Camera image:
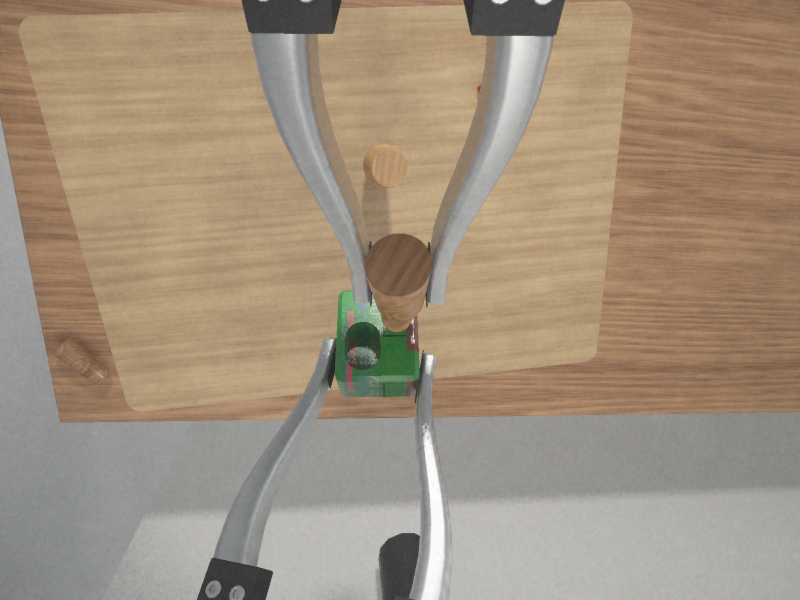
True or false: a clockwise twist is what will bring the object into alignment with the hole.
False
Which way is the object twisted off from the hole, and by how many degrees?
Clockwise, 29°
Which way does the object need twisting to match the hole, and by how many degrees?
Counterclockwise, 29°
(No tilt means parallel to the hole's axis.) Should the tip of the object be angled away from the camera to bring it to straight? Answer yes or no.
no
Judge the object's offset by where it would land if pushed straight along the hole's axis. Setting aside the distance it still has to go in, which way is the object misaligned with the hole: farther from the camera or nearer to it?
Farther
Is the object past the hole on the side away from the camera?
Yes
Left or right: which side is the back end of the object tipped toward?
Left
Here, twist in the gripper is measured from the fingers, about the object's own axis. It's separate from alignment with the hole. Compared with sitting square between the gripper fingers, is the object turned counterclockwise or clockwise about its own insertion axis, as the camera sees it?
Clockwise
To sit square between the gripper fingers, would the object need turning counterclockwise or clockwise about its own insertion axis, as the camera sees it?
Counterclockwise
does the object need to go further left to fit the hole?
yes
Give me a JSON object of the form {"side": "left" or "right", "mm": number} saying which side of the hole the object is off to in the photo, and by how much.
{"side": "right", "mm": 16.4}
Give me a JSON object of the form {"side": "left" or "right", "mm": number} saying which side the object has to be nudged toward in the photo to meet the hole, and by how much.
{"side": "left", "mm": 16.4}
